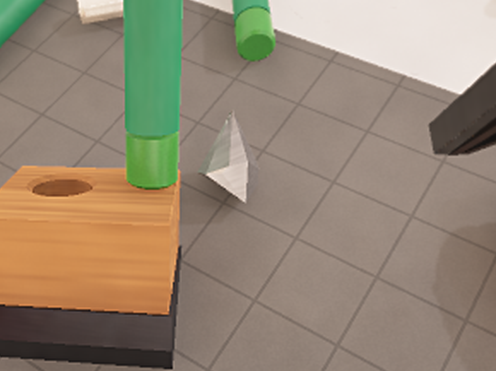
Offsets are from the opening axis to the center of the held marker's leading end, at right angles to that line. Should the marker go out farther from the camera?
Yes
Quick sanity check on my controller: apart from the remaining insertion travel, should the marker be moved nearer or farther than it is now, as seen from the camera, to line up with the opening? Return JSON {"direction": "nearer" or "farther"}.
{"direction": "farther"}
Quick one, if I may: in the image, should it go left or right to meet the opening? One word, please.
left
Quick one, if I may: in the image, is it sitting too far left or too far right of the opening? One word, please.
right
